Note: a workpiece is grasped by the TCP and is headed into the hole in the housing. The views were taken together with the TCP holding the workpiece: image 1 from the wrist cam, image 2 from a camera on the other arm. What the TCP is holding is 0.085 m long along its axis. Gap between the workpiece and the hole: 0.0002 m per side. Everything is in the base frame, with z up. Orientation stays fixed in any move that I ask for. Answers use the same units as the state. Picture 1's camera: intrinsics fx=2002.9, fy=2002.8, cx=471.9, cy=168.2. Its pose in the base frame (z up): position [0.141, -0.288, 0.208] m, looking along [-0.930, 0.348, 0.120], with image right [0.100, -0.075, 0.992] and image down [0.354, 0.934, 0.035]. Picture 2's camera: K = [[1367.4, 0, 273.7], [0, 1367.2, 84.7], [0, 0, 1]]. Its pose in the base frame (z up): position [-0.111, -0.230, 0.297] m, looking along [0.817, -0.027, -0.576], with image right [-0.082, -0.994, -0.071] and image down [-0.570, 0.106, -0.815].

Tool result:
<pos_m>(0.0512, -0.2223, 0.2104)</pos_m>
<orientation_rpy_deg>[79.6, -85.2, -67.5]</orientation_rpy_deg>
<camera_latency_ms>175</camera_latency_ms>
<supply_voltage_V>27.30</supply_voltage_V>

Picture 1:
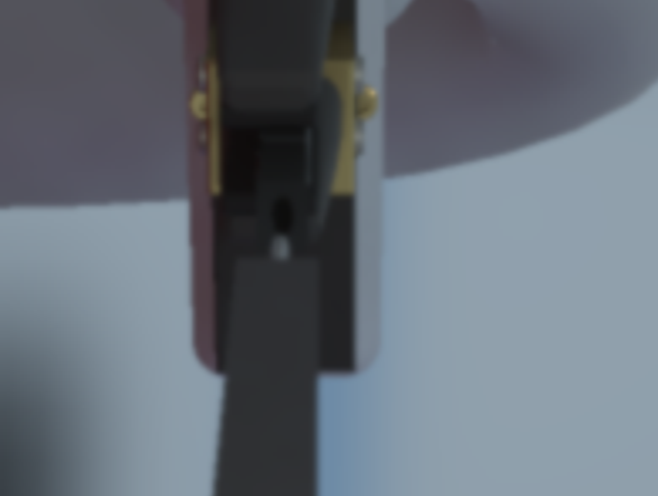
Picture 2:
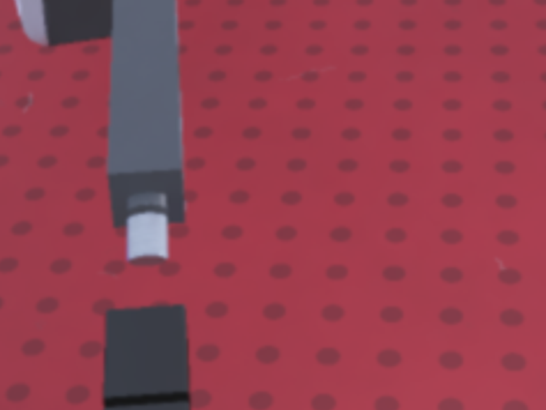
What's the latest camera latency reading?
175 ms
